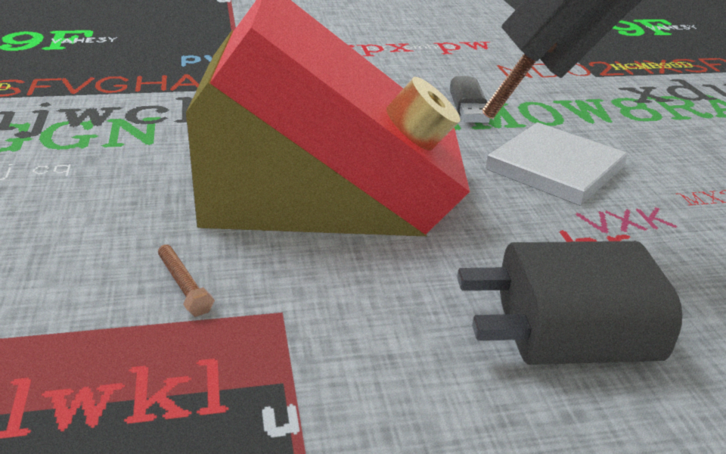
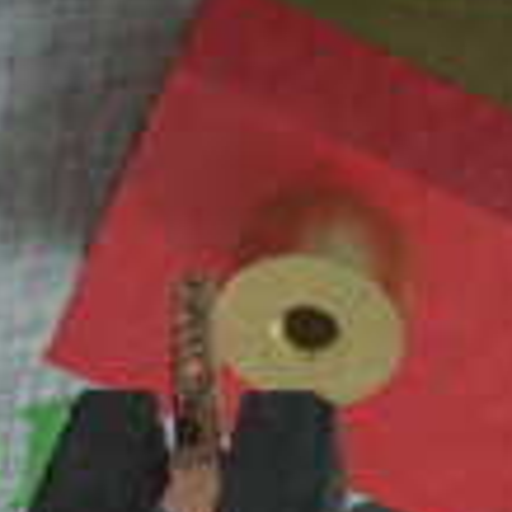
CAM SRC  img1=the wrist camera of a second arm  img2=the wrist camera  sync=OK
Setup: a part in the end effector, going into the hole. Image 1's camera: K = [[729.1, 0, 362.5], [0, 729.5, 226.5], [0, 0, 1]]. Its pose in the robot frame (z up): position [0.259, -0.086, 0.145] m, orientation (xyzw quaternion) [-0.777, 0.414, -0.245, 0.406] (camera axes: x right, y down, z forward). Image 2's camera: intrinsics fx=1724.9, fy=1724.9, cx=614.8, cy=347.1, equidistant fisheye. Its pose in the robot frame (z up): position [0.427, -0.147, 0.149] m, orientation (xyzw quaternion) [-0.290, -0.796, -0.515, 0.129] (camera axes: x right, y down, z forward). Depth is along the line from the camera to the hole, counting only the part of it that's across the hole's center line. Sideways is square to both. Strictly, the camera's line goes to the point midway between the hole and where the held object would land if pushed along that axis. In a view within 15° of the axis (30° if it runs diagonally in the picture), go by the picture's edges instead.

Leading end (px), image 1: (487, 114)
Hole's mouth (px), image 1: (436, 99)
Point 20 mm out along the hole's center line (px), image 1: (477, 55)
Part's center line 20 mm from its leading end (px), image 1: (523, 66)
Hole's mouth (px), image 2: (307, 333)
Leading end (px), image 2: (193, 289)
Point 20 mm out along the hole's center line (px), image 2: (278, 454)
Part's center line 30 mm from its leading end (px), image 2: (200, 483)
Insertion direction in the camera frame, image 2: [0.02, -0.64, 0.77]
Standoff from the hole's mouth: 9 mm
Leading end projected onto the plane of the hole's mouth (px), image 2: (210, 241)
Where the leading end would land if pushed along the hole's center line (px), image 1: (469, 132)
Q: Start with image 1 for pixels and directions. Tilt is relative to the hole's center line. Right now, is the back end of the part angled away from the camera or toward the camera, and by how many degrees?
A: Toward the camera, 10 degrees
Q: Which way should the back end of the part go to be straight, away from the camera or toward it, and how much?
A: Away from the camera, 10 degrees.
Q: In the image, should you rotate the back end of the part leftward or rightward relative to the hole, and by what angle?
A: Rightward, 8°
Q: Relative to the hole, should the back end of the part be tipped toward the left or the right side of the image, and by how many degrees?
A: Toward the right side, 8 degrees
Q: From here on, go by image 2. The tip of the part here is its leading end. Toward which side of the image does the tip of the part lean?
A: Left
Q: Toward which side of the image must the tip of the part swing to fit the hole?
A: Right
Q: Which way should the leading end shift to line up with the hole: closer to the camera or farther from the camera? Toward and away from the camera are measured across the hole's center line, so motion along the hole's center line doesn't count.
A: Farther
